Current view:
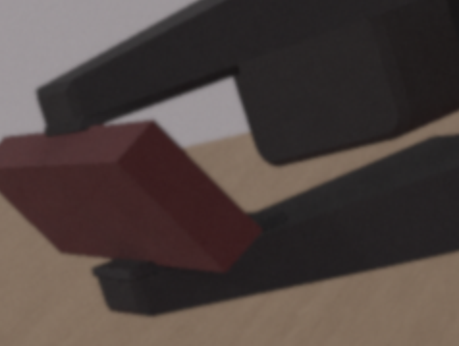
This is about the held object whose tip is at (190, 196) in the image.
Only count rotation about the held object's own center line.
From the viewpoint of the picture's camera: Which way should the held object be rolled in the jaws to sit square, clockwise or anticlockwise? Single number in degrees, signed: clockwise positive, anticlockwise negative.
27.3
